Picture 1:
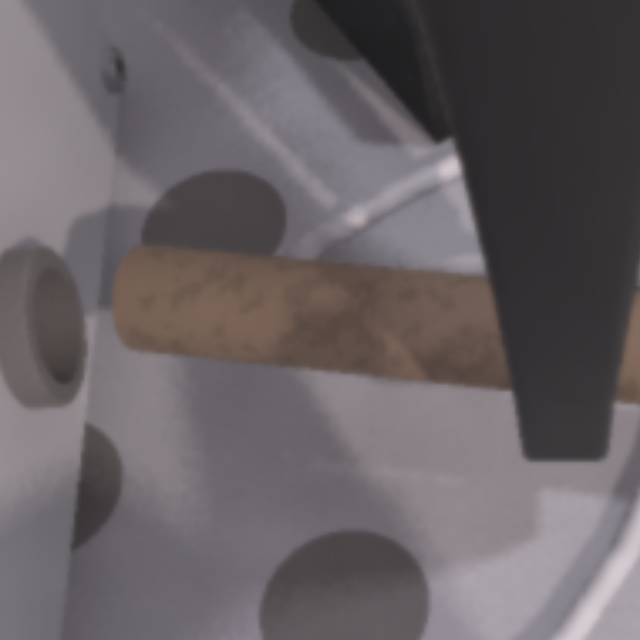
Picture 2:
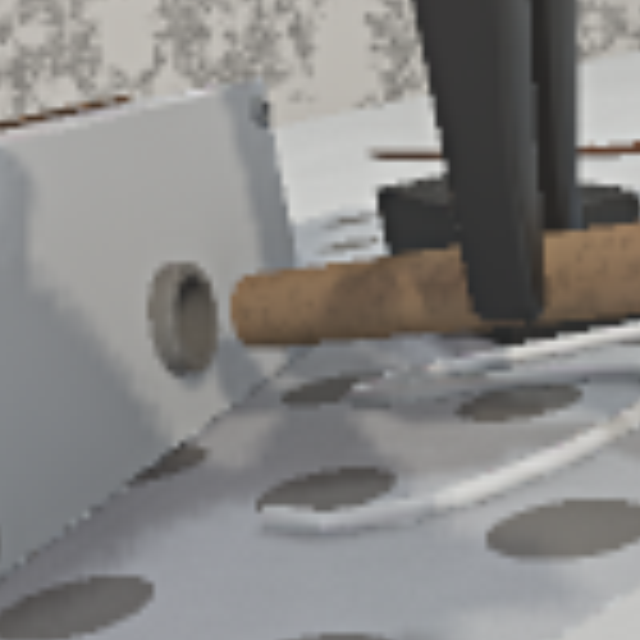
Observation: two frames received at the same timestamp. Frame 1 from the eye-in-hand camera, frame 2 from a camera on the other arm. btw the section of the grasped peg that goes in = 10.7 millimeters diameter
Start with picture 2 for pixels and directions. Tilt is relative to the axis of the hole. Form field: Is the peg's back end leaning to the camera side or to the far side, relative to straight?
The back end leans 15° to the camera side.

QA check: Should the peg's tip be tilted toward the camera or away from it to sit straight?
The tip should be tilted 15° toward the camera.

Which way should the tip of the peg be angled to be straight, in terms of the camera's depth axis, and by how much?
Toward the camera, 15°

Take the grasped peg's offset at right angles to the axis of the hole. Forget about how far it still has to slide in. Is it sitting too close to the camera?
No

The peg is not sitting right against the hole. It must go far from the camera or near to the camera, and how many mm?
Near to the camera, by 3.2 mm.

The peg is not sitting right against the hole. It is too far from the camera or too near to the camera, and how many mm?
Too far from the camera, by 3.2 mm.
